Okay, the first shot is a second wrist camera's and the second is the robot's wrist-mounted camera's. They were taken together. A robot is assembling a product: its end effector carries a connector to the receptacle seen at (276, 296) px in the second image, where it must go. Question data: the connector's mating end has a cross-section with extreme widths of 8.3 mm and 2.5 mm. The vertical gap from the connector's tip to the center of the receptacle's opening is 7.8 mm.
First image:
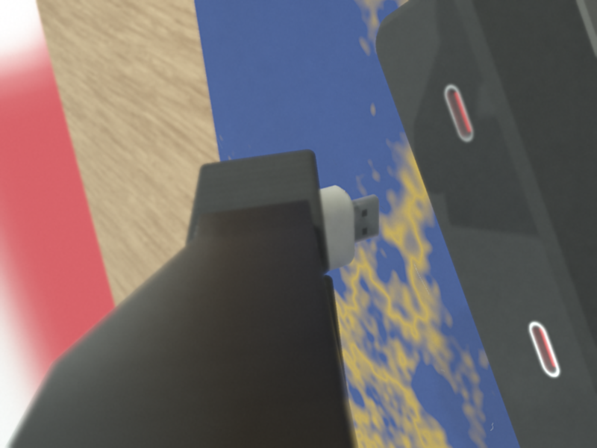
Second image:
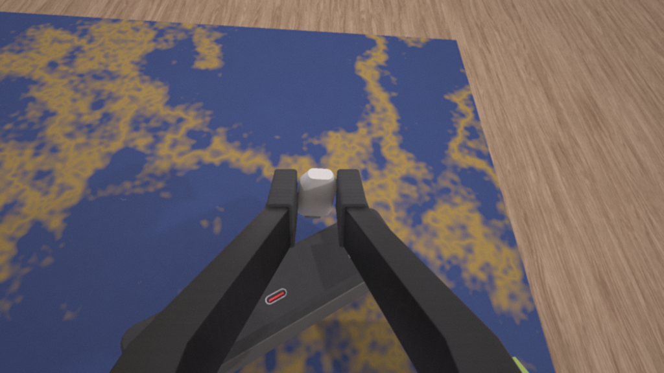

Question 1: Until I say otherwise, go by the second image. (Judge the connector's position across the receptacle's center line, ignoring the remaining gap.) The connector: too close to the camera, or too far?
Too far
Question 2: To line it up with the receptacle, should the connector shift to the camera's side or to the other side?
the camera's side
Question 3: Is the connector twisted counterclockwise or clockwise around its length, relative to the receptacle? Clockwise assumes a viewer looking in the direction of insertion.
clockwise
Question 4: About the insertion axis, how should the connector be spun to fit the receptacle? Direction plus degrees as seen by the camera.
CCW 29°
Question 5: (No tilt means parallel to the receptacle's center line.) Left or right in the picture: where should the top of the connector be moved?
Left
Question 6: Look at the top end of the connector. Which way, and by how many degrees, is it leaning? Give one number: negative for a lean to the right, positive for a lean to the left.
-5°
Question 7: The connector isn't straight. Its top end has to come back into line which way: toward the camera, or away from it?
toward
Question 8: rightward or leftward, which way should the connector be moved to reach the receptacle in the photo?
leftward
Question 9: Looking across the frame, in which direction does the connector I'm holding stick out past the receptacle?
To the right.
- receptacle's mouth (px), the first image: (544, 349)
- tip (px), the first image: (376, 215)
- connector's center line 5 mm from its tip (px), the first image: (352, 222)
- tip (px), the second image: (312, 216)
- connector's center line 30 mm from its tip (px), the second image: (319, 179)
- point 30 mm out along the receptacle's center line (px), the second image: (269, 276)
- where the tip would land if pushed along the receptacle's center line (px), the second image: (311, 223)
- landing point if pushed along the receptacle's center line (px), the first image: (409, 201)
